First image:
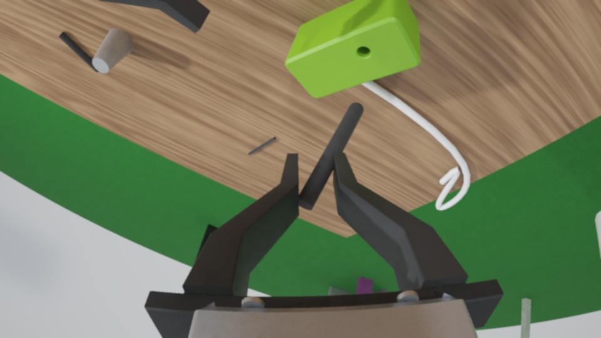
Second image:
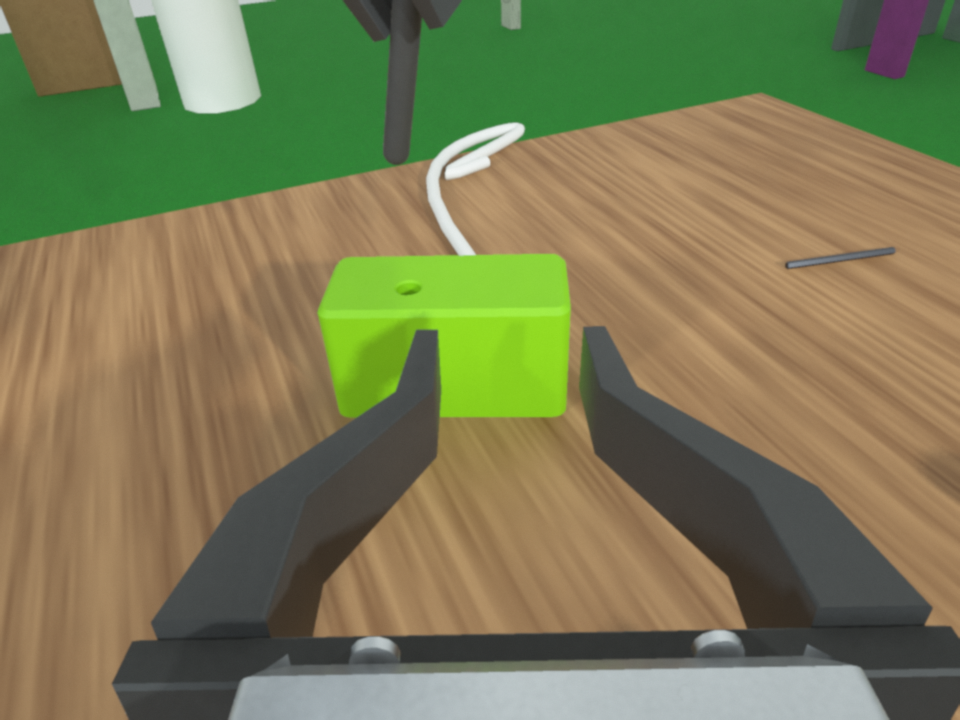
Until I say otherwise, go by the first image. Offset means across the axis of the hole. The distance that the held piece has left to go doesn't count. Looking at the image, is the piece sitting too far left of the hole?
No
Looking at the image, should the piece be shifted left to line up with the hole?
Yes
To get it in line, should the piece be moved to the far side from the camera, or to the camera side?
To the camera side, 2.3 mm.
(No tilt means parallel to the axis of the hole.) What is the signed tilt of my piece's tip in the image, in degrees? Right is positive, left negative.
14°
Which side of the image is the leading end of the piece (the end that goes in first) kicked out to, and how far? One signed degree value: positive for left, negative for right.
-14°
